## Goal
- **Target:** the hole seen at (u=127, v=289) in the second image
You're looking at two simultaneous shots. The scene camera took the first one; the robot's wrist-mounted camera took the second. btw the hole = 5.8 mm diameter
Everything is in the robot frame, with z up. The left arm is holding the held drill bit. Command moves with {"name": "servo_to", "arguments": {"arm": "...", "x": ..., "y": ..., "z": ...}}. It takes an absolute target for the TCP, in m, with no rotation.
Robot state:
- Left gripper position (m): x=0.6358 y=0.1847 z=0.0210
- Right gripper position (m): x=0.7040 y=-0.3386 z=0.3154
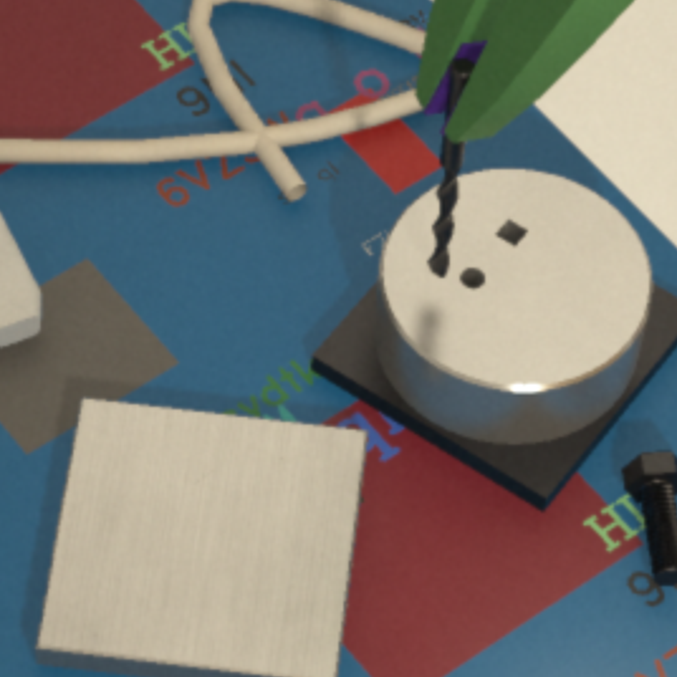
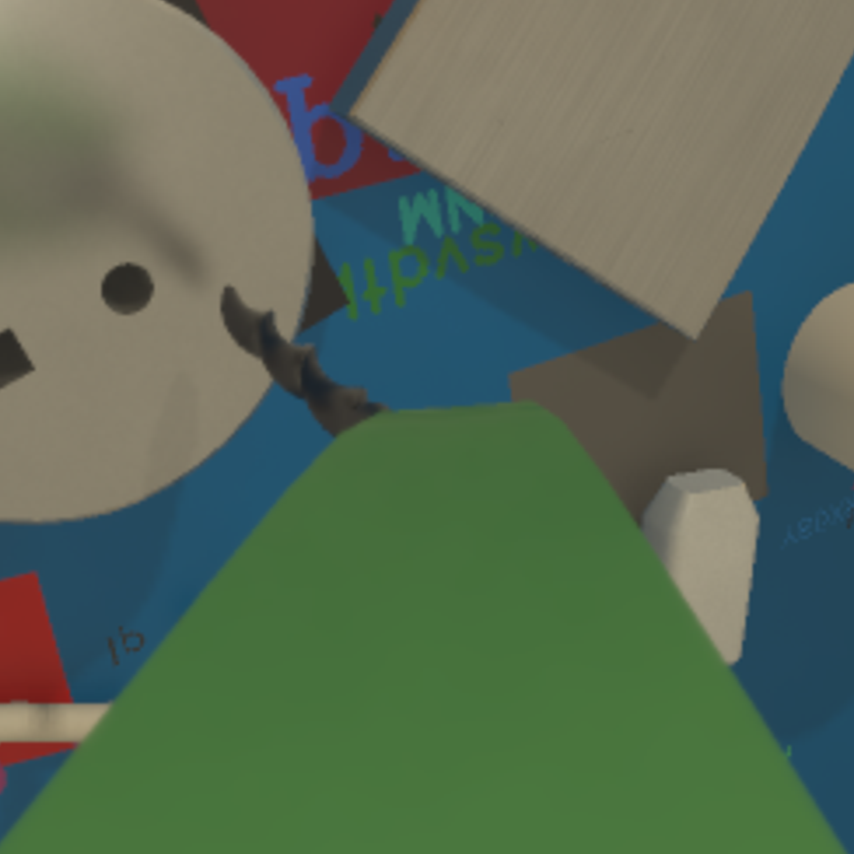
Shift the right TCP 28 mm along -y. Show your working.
Now at x=0.7040 y=-0.3386 z=0.3154
Move by x=0.0000 y=-0.0280 z=0.0000
x: 0.7040 + 0.0000 = 0.7040
y: -0.3386 - 0.0280 = -0.3666
z: 0.3154 + 0.0000 = 0.3154
Final answer: {"name": "servo_to", "arguments": {"arm": "right", "x": 0.7040, "y": -0.3666, "z": 0.3154}}
